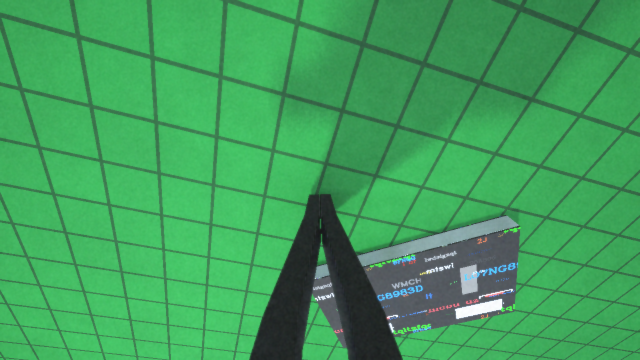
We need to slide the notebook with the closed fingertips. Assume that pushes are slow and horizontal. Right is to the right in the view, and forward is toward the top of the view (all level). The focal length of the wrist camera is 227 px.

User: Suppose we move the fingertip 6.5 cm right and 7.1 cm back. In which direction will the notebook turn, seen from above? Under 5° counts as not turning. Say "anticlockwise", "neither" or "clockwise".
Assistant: neither

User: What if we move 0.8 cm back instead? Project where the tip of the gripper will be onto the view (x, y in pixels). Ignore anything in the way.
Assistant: [320, 217]
